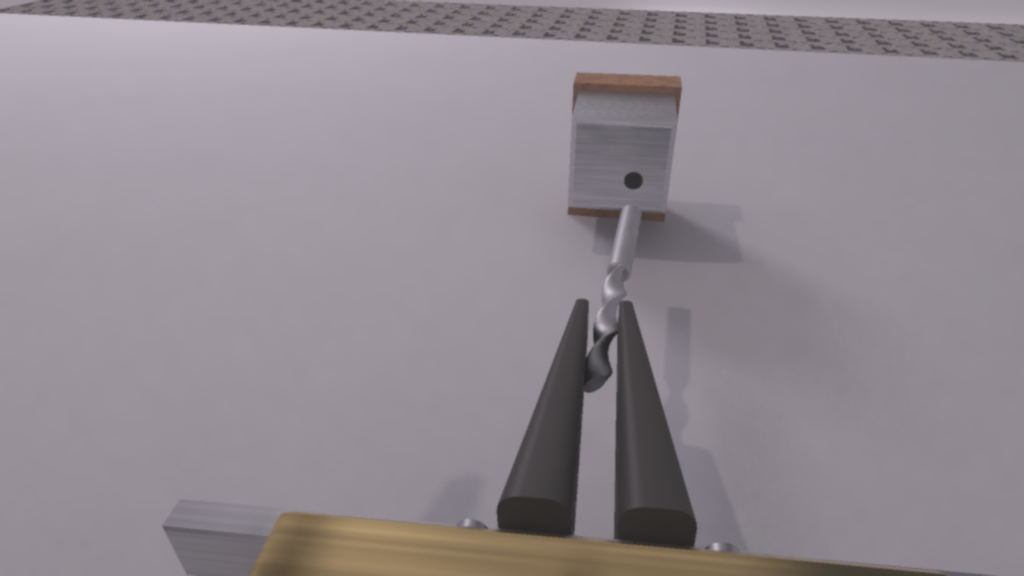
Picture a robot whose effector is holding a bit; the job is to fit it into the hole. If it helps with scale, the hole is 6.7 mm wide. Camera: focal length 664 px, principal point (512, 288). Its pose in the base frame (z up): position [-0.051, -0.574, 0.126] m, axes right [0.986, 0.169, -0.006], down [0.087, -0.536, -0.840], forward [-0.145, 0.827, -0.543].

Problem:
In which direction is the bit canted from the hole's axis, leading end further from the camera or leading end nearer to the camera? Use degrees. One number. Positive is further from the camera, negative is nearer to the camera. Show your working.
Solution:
If it were straight, the bit would be seen about 26° from end-on
It's seen about 25° from end-on
Its back end leans 26 - 25 = 1° nearer to the camera, so its leading end points further from the camera
Answer: +1
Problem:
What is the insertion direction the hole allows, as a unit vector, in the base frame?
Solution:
[0.00, 1.00, 0.00]
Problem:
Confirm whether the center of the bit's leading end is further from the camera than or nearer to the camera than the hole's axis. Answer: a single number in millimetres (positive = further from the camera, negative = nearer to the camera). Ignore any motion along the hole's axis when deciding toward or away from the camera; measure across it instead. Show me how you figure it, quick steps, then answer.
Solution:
Leading end at (631, 213), hole at (633, 180)
Gap along the axis ≈ 30.6 mm
Pushed straight in, it lands at (633, 174)
Its miss has a component of 6.5 px nearer to the camera
Scale that way ≈ 2.69 px/mm
Offset = 6.5 / 2.69 = 2.4 mm
Answer: -2.4
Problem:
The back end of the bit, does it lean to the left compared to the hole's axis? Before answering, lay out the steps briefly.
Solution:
Leading end at (631, 213)
50 mm back along its center line: (613, 298)
If it were straight, that would be at (627, 303)
The difference has a component of 14.2 px to the left
At about 4.12 px/mm, that's 14.2 / 4.12 = 3.4 mm
Its back end leans asin(3.4 / 50) = 4° that way, so its leading end points to the right
Answer: Yes
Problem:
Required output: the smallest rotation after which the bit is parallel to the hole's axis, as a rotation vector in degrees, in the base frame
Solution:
[1, 0, 4]
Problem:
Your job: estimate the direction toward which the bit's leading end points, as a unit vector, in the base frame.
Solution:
[0.07, 1.00, -0.02]
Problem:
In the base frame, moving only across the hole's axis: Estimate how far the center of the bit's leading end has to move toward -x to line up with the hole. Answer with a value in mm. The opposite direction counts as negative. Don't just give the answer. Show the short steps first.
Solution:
Move to the right ≈ 0.2 mm, along [1.00, 0.00, 0.05]
Move further from the camera ≈ 2.4 mm, along [0.05, 0.00, -1.00]
x: 0.2 × 1.0 + 2.4 × 0.05 = 0.3 mm
Answer: -0.3
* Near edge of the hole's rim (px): (633, 171)
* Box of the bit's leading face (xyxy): [623, 205, 639, 220]
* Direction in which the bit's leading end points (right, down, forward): [0.24, -0.51, 0.82]
